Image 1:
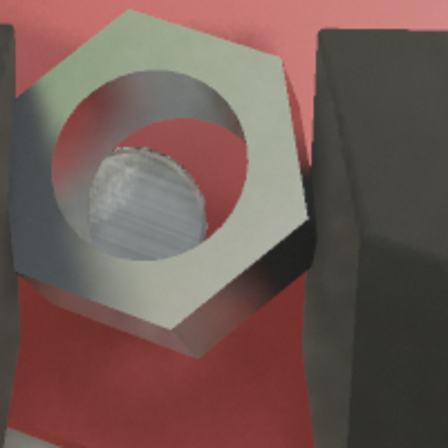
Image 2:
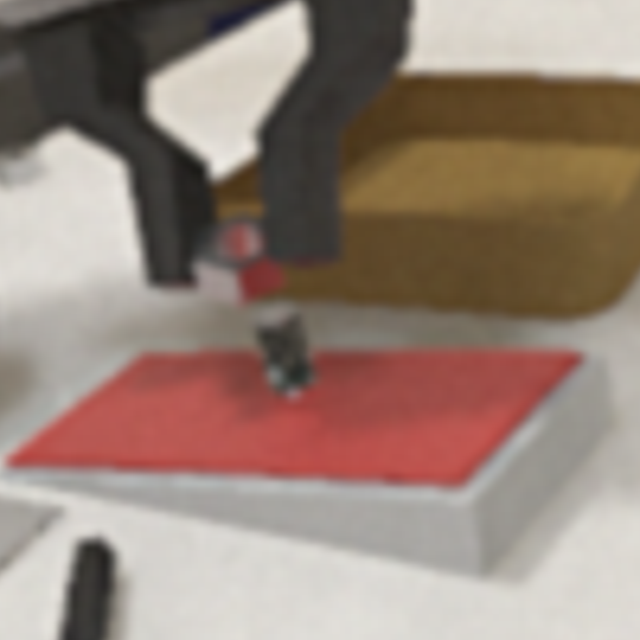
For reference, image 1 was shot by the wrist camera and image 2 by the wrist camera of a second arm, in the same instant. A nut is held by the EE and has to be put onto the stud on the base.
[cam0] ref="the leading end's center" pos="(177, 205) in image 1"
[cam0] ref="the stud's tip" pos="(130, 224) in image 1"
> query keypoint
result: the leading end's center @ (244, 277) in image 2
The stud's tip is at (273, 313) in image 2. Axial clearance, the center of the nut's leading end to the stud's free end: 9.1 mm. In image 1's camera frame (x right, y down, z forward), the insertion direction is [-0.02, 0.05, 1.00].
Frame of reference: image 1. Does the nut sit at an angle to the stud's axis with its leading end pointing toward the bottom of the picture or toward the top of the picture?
down
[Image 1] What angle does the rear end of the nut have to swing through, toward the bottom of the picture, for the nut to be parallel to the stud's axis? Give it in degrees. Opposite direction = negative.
+17
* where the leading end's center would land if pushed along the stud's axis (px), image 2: (257, 319)
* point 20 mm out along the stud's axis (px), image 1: (123, 240)
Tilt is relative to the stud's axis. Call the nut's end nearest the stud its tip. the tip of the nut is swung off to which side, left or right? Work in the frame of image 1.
right
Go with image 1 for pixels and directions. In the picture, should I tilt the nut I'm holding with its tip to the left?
Yes
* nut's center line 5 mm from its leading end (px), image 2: (240, 256)
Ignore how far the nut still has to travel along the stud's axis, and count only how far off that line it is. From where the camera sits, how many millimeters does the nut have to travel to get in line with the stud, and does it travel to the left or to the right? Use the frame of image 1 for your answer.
2.9 mm, to the left
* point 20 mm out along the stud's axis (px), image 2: (246, 219)
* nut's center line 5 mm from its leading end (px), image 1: (161, 181)
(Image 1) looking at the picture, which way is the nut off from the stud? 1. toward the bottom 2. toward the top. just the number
2
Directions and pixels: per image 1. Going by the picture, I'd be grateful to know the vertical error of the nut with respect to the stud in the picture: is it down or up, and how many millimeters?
Up, 1.5 mm
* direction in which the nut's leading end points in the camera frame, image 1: [0.18, 0.35, 0.92]
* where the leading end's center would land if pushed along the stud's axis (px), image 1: (176, 201)
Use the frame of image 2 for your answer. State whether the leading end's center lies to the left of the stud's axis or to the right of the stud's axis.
left
